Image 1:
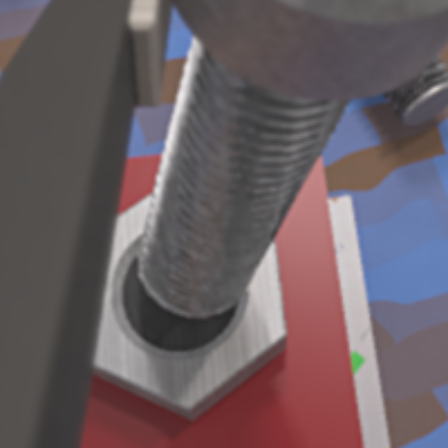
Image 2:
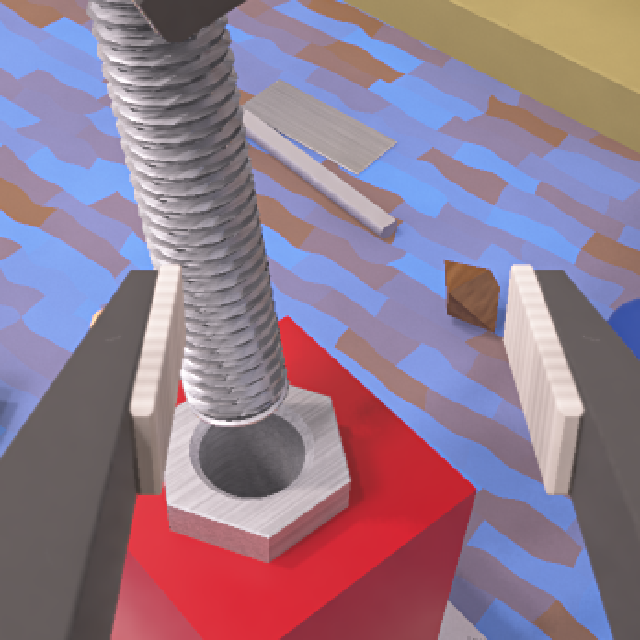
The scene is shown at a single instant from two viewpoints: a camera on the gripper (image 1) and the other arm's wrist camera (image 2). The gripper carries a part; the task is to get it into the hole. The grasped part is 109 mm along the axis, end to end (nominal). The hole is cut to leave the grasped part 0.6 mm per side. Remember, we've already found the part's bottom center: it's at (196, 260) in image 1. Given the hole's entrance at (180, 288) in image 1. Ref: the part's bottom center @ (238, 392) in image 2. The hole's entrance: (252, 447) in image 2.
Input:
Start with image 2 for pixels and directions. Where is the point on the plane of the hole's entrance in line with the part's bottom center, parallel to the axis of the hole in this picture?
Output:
(238, 436)

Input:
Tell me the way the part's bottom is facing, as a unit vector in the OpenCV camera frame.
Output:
[0.11, 0.74, 0.66]

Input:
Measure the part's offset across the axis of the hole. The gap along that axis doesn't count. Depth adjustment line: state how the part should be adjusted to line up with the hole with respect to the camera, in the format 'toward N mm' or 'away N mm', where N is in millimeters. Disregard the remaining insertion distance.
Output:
toward 2.7 mm

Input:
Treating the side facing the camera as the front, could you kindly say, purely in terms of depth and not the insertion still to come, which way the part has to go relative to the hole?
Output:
Toward the front

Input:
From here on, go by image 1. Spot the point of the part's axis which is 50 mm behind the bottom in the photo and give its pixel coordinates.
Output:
(245, 135)

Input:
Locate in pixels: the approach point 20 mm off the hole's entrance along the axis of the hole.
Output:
(170, 255)

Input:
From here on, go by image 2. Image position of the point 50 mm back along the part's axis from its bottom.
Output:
(191, 171)

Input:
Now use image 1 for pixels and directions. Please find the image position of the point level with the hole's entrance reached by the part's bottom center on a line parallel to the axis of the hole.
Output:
(201, 283)

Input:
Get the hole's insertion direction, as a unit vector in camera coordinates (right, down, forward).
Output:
[0.00, 0.52, 0.85]

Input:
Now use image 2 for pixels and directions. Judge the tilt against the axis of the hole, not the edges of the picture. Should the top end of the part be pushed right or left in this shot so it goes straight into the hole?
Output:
Right.

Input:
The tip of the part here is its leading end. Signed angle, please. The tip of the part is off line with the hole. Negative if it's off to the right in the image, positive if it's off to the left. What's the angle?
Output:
-8°

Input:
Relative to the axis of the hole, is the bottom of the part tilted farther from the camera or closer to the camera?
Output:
closer

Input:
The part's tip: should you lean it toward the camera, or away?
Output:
away
